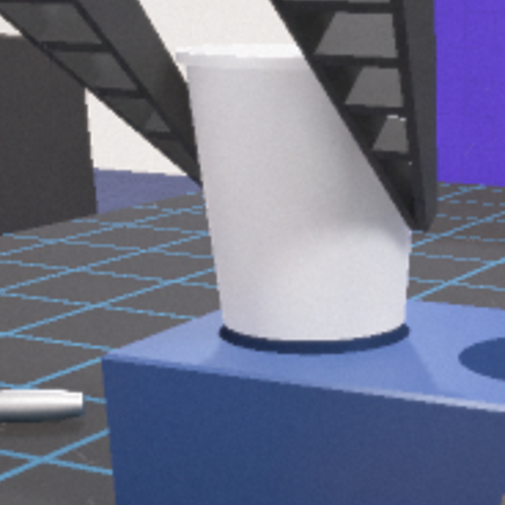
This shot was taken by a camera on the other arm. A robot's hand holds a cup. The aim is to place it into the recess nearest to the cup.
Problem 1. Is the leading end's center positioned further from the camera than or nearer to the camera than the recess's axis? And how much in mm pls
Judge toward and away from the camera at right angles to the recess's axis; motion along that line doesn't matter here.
Can't tell exactly from this view: probably between 3 mm nearer and 8 mm further. I'd look again from closer, or from another side.
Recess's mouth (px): (314, 330)
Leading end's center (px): (314, 318)
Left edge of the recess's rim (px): (218, 331)
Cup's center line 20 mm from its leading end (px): (310, 213)
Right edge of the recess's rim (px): (409, 329)
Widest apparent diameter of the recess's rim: 191 px
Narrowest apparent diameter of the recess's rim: 45 px
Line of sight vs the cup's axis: 77 deg
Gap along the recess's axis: 2 mm
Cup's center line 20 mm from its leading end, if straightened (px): (311, 213)
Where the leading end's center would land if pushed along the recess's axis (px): (314, 330)
